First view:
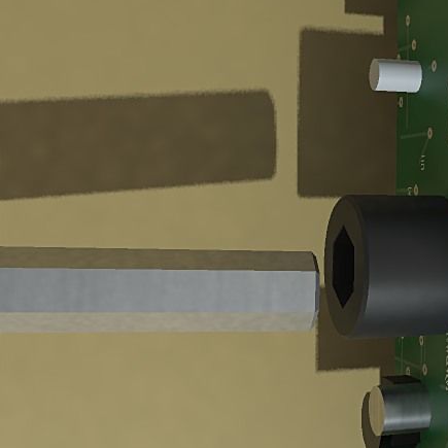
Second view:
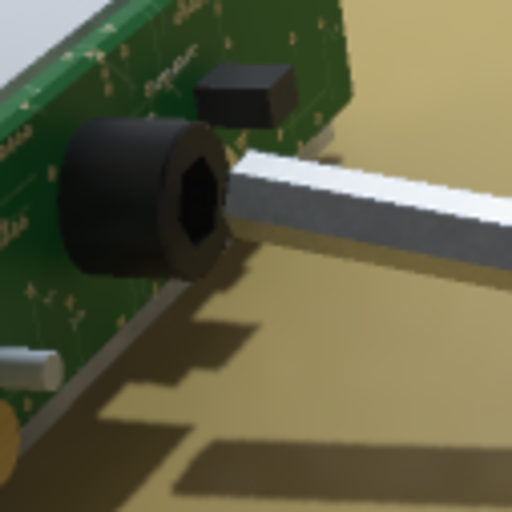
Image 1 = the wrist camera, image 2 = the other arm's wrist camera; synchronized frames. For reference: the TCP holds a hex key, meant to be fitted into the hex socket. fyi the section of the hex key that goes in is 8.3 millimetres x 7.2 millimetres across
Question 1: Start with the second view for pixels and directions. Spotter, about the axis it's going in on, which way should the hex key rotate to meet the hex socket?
Clockwise
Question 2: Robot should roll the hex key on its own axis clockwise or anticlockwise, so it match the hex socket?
clockwise
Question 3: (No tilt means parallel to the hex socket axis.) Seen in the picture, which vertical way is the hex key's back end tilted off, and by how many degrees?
Down, 8°
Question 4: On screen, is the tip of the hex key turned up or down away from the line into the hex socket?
up
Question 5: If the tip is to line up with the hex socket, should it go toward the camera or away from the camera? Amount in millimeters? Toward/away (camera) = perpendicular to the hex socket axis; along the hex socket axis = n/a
2.3 mm toward
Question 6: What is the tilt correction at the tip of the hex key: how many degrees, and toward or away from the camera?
2° away from the camera
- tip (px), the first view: (315, 291)
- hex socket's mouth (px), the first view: (342, 266)
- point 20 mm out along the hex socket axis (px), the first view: (145, 271)
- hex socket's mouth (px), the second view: (198, 201)
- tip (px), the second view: (237, 193)
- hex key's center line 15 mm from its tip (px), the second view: (382, 221)
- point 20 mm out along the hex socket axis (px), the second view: (393, 210)
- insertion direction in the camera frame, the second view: [-0.92, -0.07, 0.38]
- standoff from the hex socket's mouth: 2.9 mm
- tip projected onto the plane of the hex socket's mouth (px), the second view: (210, 192)
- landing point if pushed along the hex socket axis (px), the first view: (342, 290)
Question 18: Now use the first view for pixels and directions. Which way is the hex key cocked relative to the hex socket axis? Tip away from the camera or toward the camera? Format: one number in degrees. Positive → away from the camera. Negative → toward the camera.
-8
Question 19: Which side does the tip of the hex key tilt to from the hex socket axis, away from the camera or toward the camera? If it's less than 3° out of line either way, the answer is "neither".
toward
